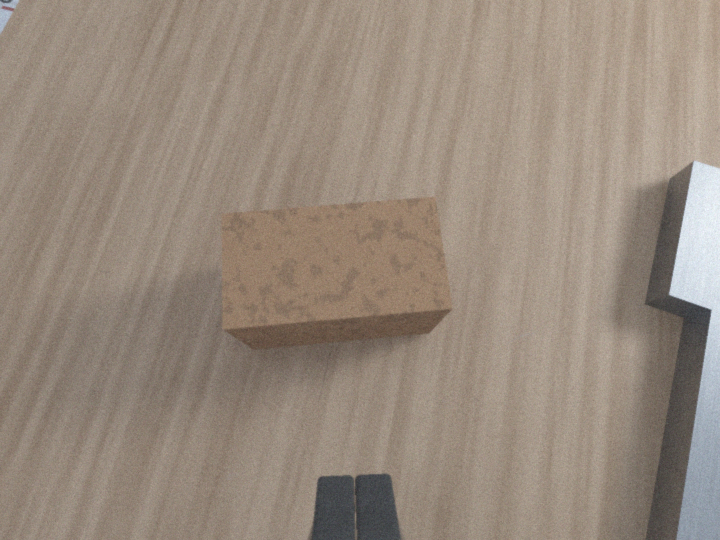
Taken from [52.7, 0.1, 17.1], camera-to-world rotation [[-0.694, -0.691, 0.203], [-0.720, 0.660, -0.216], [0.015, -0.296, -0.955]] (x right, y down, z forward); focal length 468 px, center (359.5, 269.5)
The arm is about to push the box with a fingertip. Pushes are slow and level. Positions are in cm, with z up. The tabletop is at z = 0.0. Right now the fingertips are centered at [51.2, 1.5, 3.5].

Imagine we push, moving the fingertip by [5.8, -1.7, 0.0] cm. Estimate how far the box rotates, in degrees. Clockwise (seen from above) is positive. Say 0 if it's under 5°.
22
